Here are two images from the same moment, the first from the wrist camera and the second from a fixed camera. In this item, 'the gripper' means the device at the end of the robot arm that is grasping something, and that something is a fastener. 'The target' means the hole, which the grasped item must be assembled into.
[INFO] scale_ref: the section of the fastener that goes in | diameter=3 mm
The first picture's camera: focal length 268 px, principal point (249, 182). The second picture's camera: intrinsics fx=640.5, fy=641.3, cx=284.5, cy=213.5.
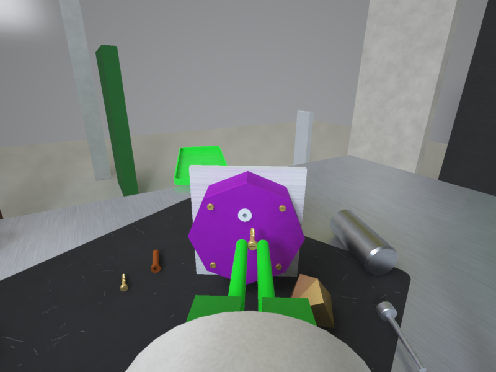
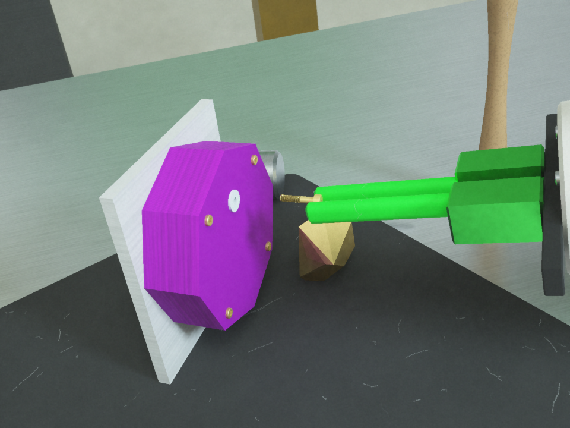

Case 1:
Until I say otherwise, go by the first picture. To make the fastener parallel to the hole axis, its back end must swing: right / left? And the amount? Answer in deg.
1 degree left
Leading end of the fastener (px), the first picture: (252, 230)
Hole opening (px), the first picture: (244, 215)
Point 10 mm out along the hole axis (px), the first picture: (244, 222)
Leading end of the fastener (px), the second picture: (281, 197)
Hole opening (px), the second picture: (235, 201)
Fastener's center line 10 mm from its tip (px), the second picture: (303, 199)
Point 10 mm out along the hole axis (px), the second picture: (256, 202)
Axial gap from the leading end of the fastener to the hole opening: 19.5 mm
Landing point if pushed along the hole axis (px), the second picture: (240, 194)
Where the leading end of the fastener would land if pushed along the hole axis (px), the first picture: (252, 215)
